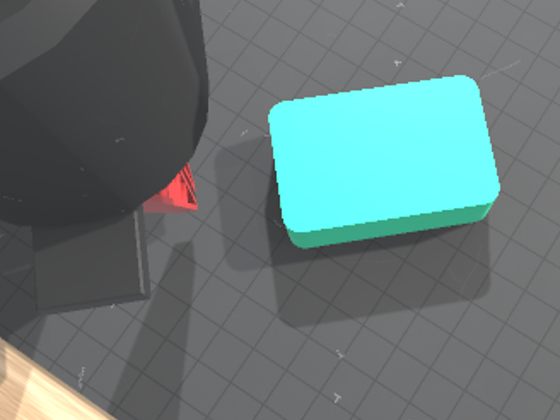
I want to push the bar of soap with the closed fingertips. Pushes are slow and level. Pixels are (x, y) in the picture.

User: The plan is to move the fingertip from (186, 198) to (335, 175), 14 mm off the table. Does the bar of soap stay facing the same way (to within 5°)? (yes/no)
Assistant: yes
